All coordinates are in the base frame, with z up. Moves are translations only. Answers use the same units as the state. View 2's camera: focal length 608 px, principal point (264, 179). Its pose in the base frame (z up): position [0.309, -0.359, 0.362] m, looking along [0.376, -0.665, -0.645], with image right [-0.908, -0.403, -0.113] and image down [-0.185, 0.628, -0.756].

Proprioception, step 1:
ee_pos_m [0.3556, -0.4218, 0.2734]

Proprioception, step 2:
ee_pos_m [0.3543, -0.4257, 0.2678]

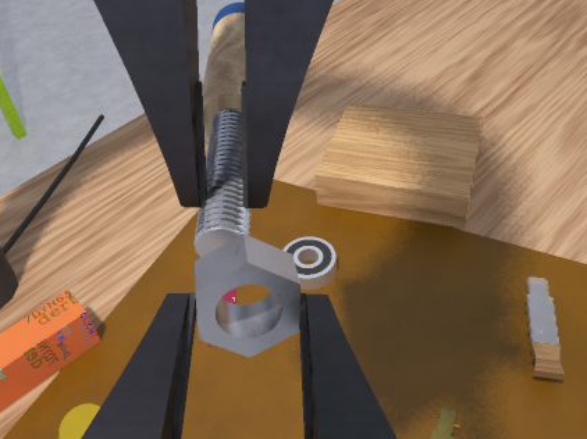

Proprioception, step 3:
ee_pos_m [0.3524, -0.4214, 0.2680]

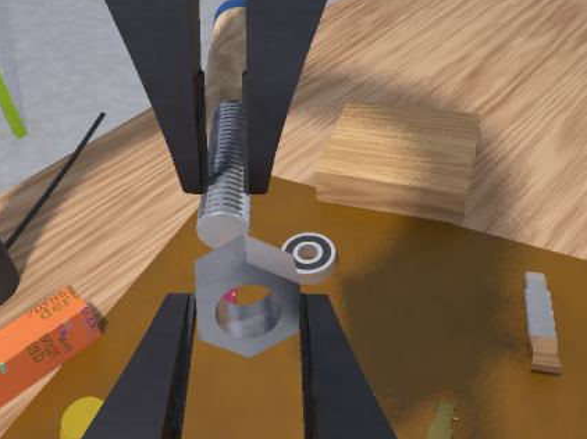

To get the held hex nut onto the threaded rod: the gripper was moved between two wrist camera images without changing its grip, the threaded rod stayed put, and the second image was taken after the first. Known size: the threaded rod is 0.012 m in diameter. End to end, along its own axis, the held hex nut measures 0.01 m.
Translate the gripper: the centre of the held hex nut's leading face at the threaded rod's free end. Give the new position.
[0.3624, -0.4316, 0.2686]
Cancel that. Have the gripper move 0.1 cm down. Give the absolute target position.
[0.3524, -0.4214, 0.2670]
